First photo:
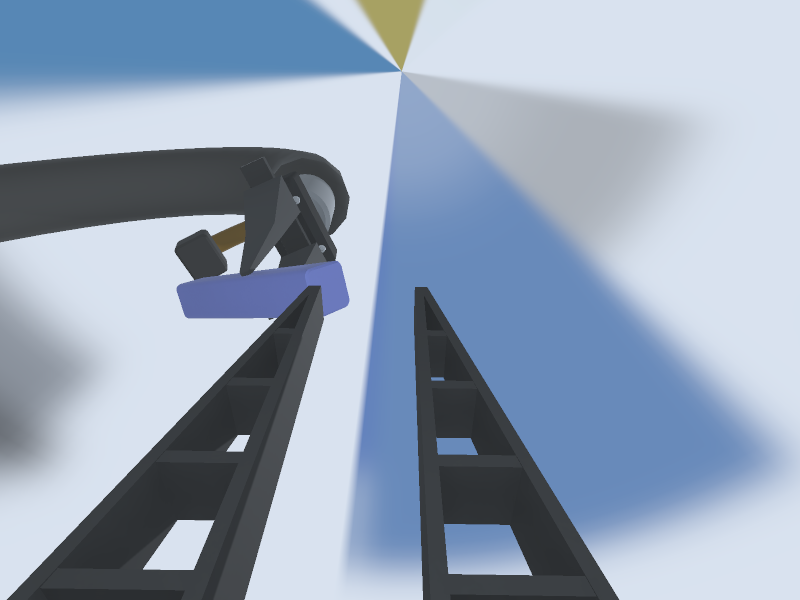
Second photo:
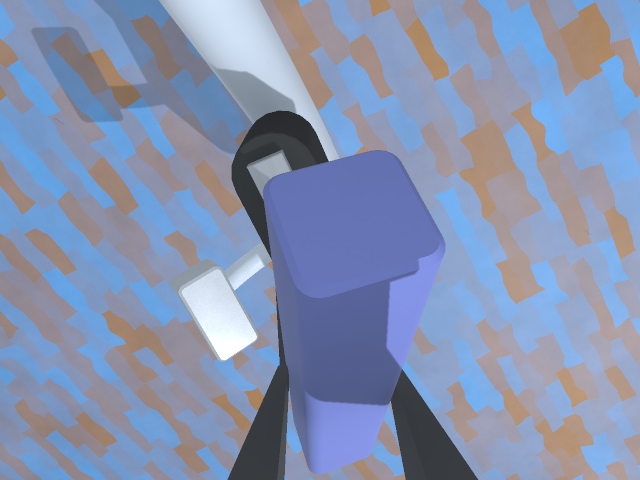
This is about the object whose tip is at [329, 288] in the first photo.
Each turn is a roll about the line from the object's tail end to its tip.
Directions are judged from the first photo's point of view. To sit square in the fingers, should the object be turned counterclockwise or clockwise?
counterclockwise
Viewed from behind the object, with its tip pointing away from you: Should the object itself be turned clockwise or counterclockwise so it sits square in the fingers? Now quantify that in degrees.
clockwise, 18°
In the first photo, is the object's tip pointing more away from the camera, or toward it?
toward
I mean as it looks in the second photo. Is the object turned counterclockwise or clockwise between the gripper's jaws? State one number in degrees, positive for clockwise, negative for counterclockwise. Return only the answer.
-18
